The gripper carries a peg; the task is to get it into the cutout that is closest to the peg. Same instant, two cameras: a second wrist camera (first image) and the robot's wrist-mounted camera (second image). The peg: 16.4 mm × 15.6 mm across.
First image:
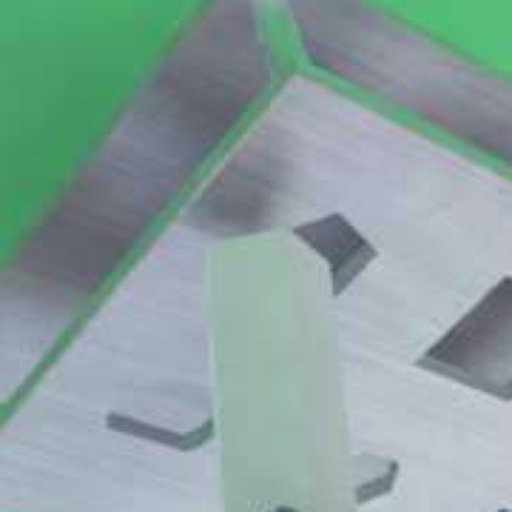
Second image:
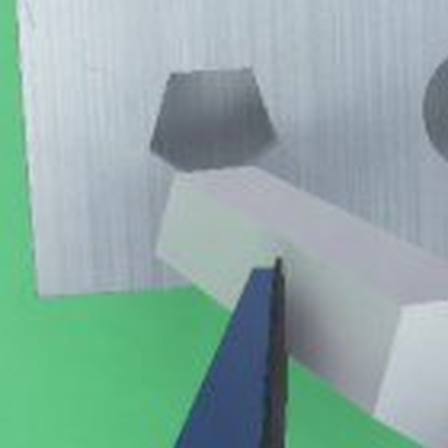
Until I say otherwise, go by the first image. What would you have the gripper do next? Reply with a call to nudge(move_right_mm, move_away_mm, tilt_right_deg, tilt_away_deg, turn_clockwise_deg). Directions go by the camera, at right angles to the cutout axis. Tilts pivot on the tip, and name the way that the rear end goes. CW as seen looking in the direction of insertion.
nudge(6.8, 8.9, 8, -10, -1)
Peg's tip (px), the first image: (261, 265)
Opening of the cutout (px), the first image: (314, 260)
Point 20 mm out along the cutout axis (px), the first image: (348, 374)
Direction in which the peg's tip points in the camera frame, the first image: [-0.05, -0.89, 0.44]
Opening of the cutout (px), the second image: (213, 125)
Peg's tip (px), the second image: (216, 225)
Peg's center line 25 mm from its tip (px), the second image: (289, 270)
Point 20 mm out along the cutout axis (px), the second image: (232, 159)
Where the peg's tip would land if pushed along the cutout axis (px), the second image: (210, 212)
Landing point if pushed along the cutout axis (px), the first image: (251, 229)

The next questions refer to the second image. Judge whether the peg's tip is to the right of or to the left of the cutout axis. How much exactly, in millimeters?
Left, 0.4 mm

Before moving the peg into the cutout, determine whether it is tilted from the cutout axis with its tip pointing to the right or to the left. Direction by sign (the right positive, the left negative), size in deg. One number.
-12

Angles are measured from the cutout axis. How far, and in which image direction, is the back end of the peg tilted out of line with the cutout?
12° to the right
